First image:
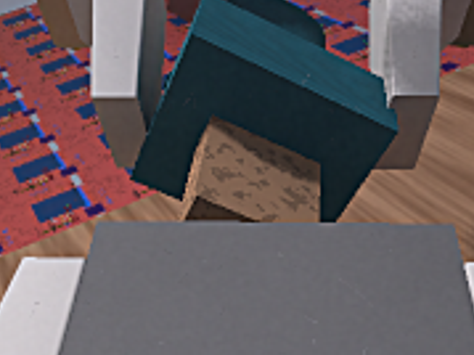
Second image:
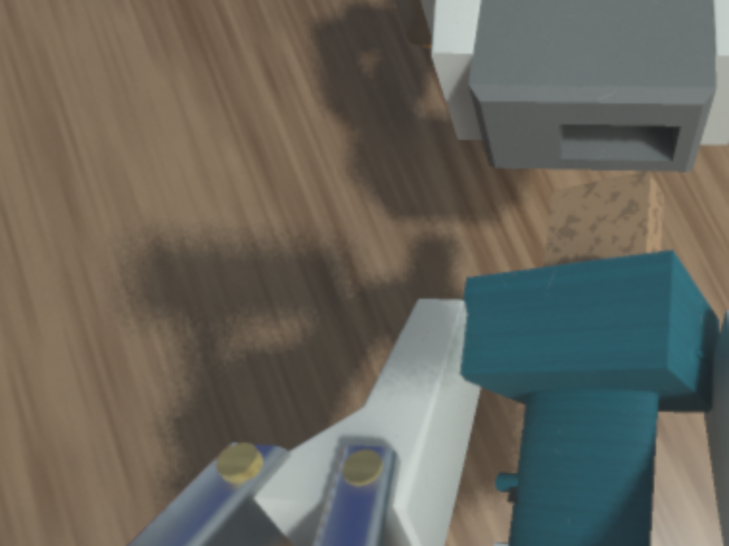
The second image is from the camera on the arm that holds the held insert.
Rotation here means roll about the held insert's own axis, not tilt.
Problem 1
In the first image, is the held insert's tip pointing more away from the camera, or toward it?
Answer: toward

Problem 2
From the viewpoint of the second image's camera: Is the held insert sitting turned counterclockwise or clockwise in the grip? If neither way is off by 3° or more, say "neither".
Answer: counterclockwise
